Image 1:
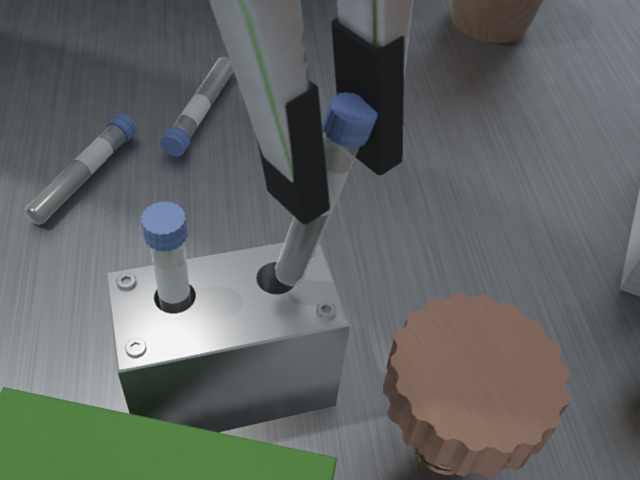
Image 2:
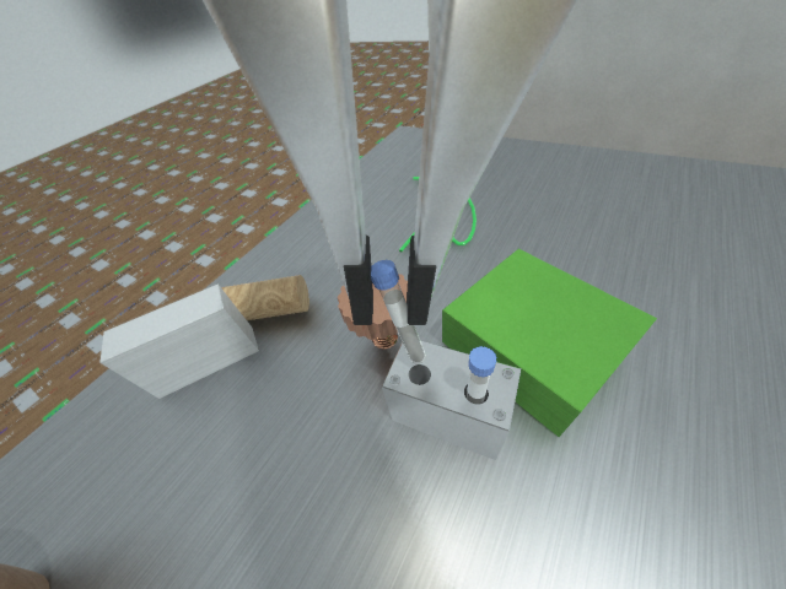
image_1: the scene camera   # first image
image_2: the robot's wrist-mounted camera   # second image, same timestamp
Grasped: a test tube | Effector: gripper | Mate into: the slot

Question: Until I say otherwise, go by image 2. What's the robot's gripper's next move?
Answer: Tilt the test tube's top 10 degrees to the right and 6 degrees nearer to the camera, pivoting on its lower end. Shift the test tube 6 mm nearer to the camera. Then guide it straight in.
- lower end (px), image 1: (289, 274)
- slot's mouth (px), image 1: (276, 277)
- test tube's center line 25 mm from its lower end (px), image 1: (312, 214)
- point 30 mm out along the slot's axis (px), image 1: (279, 208)
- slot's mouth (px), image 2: (419, 374)
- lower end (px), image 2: (418, 357)
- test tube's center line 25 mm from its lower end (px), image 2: (405, 326)
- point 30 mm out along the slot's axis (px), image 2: (416, 343)
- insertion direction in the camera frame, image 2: [0.12, 0.64, 0.76]
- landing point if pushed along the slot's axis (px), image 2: (418, 365)
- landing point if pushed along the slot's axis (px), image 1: (288, 290)
